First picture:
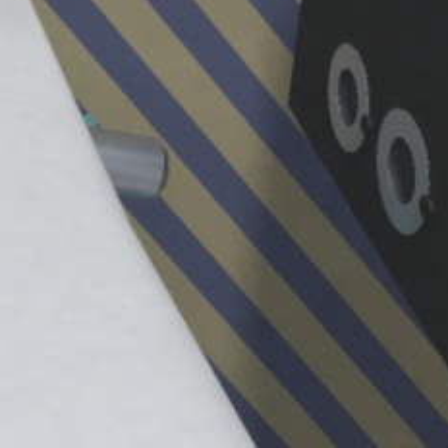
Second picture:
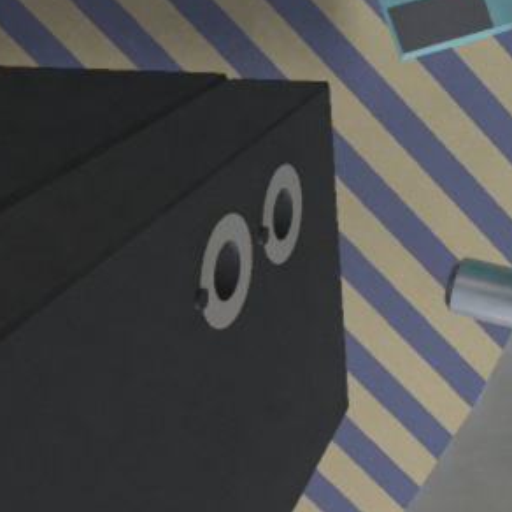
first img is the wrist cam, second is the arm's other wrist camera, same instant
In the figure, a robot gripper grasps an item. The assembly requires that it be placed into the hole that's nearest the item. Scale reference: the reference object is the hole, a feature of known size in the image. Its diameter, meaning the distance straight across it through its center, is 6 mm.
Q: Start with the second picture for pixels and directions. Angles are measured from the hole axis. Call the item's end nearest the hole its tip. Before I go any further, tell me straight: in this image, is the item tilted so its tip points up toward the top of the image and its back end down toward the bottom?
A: Yes
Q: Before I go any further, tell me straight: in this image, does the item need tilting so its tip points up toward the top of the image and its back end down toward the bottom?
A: No
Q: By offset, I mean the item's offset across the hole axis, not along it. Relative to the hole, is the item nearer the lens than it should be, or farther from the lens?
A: Nearer
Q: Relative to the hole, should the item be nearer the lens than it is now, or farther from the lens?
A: Farther
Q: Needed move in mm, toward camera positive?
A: -1.0 mm
